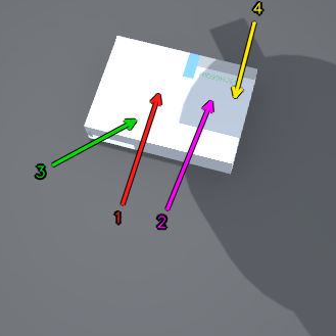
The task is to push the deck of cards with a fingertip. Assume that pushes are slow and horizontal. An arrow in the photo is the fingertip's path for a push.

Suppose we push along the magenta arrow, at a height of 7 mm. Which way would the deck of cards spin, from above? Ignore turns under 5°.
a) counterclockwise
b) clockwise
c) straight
a
